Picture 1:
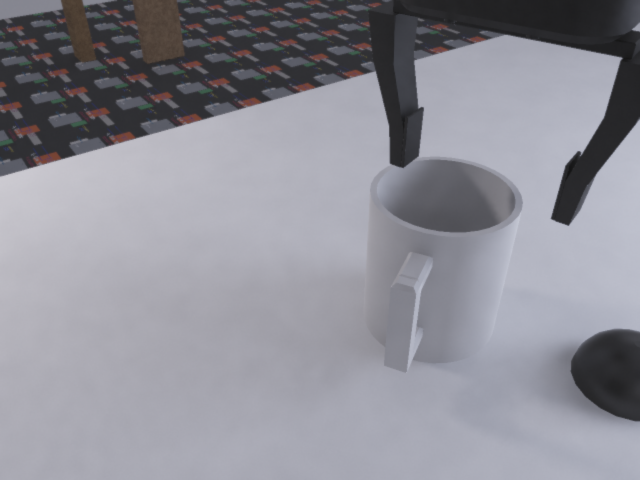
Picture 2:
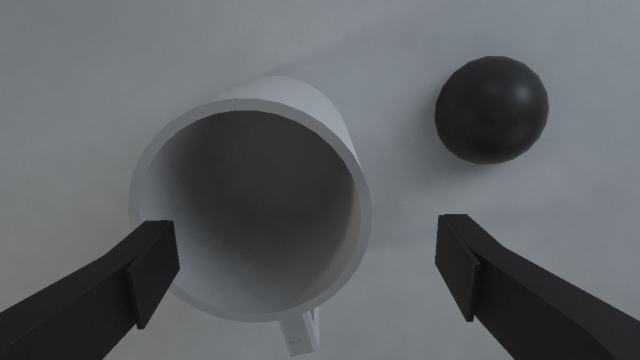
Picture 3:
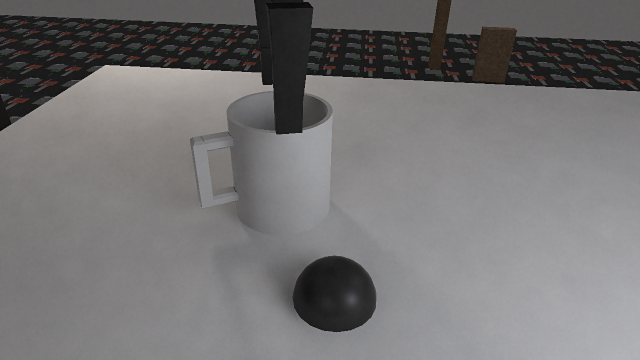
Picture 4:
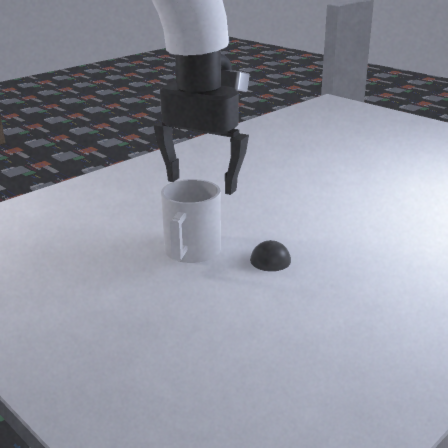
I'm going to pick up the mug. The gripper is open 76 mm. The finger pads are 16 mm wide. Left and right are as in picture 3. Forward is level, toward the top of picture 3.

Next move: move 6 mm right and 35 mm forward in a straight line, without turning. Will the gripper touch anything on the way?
No.
